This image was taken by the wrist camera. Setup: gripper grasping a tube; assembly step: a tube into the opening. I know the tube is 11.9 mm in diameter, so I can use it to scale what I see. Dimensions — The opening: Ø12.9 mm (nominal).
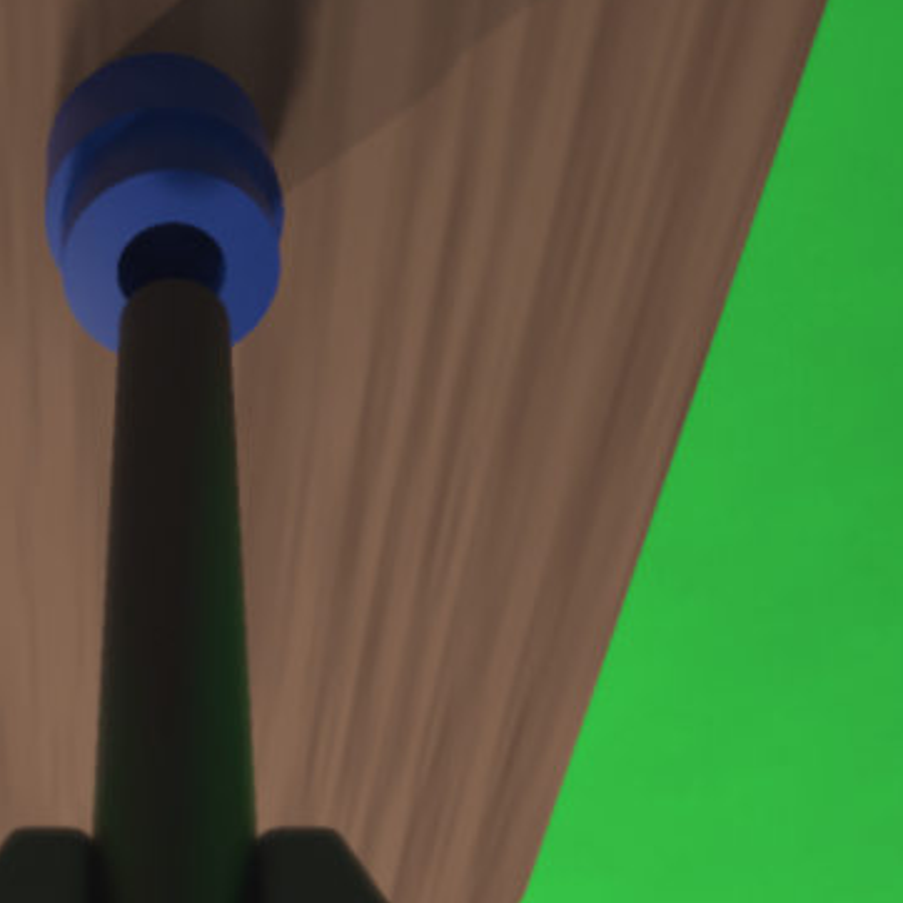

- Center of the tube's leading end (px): [174, 326]
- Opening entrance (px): [171, 272]
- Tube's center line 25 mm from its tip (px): [174, 480]
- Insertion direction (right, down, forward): [-0.07, -0.63, 0.78]
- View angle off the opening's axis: 29.4 degrees
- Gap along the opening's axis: 15 mm
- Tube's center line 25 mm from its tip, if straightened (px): [192, 468]
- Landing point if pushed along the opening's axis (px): [165, 255]
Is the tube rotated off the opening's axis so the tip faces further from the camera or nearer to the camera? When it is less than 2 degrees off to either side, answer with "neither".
Nearer
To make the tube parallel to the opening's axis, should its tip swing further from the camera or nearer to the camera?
Further
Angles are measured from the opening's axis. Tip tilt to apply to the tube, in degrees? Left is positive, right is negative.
+4.1°
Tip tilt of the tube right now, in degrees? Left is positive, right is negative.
-4.1°
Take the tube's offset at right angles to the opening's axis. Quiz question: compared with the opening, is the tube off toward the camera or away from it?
Toward it
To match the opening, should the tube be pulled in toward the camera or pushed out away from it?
Pushed out
